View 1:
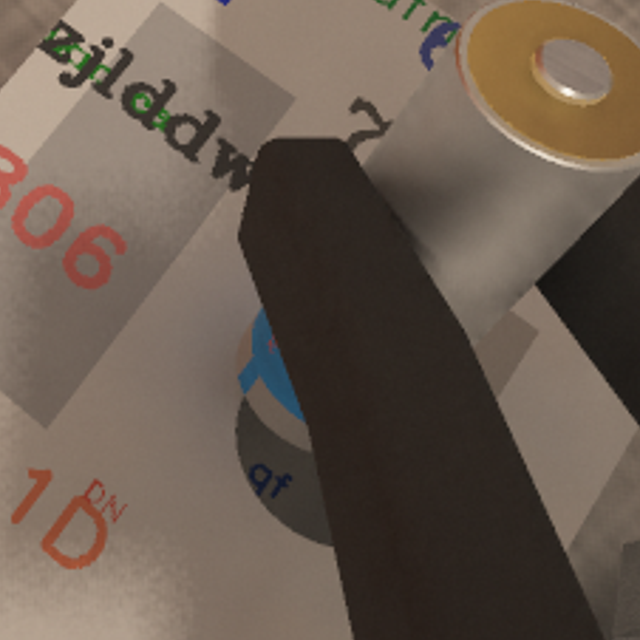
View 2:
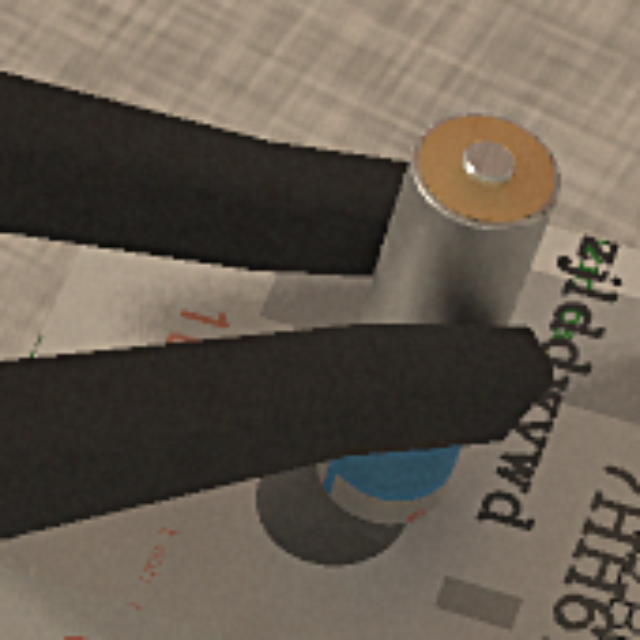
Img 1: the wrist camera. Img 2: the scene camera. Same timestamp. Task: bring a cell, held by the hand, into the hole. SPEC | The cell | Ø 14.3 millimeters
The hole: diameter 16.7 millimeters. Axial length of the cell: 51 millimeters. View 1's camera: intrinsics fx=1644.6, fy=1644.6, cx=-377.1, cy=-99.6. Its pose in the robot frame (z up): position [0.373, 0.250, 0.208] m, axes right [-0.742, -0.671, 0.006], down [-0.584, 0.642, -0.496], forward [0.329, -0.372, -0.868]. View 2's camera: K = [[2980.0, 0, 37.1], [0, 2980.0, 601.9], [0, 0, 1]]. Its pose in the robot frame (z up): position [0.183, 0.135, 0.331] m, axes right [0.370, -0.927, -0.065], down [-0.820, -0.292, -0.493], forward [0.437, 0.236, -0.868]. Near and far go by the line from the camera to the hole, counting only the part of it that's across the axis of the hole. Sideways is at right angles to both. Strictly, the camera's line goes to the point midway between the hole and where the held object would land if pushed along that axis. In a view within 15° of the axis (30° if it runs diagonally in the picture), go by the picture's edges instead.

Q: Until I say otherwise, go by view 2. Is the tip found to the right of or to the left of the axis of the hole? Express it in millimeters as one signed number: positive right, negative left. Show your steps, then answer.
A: Tip at [381, 471], hole at [333, 499]
Gap along the axis ≈ 1.3 mm
Pushed straight in, it lands at [381, 477]
Its miss has a component of 46.4 px right
Scale that way ≈ 9.29 px/mm
Offset = 46.4 / 9.29 = 5.0 mm
Answer: 5.0
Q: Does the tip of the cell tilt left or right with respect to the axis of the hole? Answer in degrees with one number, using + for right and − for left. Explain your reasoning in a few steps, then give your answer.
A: Tip at [381, 471]
50 mm back along its center line: [487, 168]
If it were straight, that would be at [400, 187]
The difference has a component of 86.4 px right
At about 10.76 px/mm, that's 86.4 / 10.76 = 8.0 mm
Its tail end leans asin(8.0 / 50) = 9° that way, so its tip points left
Answer: -9
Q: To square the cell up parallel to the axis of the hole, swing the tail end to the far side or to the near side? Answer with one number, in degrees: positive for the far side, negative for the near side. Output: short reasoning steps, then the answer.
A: Tip at [381, 471]
50 mm back along its center line: [487, 168]
If it were straight, that would be at [400, 187]
The difference has a component of 27.4 px to the far side
At about 8.54 px/mm, that's 27.4 / 8.54 = 3.2 mm
Its tail end leans asin(3.2 / 50) = 4° that way, so its tip points to the near side
Answer: -4
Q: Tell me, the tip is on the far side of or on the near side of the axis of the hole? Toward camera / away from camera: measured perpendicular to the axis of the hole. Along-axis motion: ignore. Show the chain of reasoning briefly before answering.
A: View 2: tip at [381, 471], hole at [333, 499]
View 1: tip at [315, 381], hole at [329, 450]
Let g be the gap along the axis, d the offset away from view 2's camera, and s the offset to the right in view 2
s ≈ 5.0 mm
In view 2 it looks 3.2 mm out along the axis: 0.52 g + 0.85 d - 0.01 s = 3.2
In view 1 it looks 2.3 mm out along the axis: 0.42 g - 0.57 d + 0.71 s = 2.3
Solving: g = 1.2 mm, d = 3.1 mm
Answer: Far side
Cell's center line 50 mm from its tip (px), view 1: [567, 76]
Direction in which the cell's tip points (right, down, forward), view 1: [-0.02, 0.64, 0.77]
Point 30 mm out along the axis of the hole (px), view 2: [339, 341]
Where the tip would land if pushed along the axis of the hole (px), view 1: [309, 384]
